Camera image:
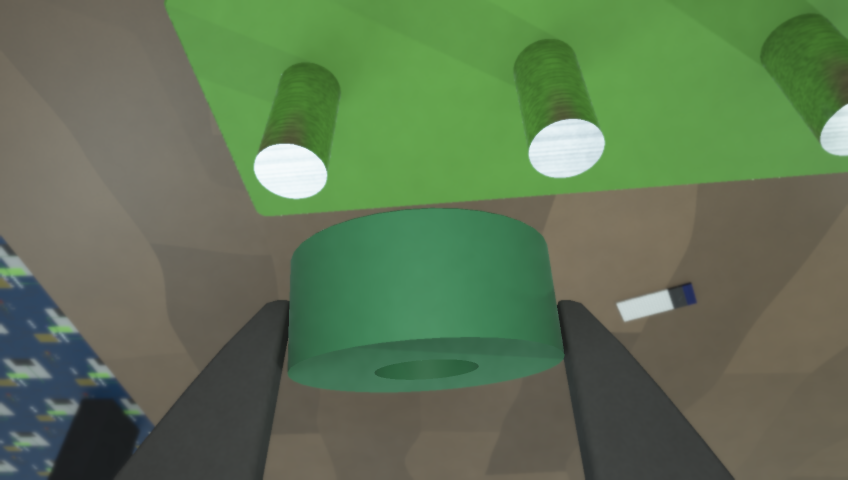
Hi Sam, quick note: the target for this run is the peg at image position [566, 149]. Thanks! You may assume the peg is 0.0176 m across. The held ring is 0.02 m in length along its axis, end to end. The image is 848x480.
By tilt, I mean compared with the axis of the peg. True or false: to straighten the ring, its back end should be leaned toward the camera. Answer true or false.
true
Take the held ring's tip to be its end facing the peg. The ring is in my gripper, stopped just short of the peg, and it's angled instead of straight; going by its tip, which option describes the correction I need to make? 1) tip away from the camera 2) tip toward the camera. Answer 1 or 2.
1
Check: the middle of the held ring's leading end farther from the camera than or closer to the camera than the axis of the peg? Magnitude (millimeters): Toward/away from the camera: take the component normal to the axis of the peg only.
8.3 mm closer
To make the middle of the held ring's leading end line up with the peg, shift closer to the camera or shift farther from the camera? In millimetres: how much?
8.3 mm farther
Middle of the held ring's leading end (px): (419,263)
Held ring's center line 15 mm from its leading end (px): (424,340)
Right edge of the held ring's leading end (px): (547,247)
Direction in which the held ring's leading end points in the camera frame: [-0.06, -0.92, 0.39]
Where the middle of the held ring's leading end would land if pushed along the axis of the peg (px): (420,143)
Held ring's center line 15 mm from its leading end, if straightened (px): (419,328)
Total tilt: 20 degrees
